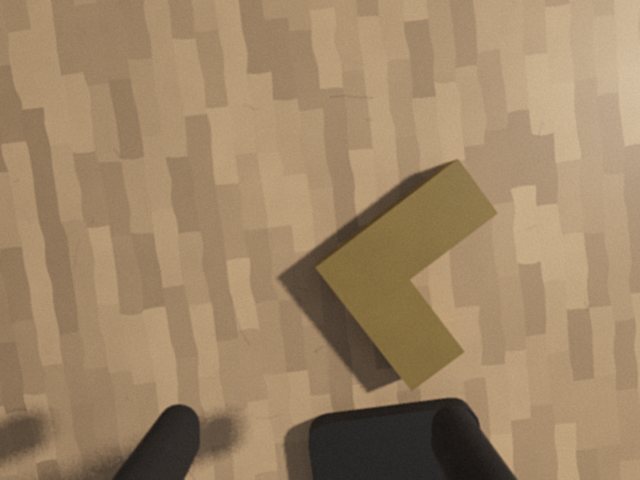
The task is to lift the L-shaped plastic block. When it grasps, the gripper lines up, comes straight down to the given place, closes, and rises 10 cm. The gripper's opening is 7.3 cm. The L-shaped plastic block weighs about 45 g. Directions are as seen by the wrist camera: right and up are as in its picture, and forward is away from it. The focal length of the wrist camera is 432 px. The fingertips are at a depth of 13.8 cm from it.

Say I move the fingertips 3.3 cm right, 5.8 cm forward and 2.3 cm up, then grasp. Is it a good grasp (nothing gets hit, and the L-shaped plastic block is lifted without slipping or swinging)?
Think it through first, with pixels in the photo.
Open fingertips: (310, 323) and (471, 324)
Their height above the table: 0.6 cm
Way in: clear.
The fingers overlap it by 0.8 cm from their tips.
Width at the pads: 4.1 cm
Once gripped, the pads press on it head-on.
Weight: about 45 g
Center of mass: (404, 271), 2.3 cm horizontally from the middle of where it's gripped
The pads can hold that.
Answer: Yes.

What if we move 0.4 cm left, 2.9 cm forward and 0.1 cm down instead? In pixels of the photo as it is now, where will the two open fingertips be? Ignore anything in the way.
(211, 400) and (399, 401)

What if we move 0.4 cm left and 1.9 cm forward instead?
(205, 406) and (405, 407)

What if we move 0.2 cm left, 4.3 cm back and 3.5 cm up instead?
(139, 356) and (469, 358)

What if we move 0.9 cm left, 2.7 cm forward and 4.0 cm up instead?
(197, 293) and (387, 294)
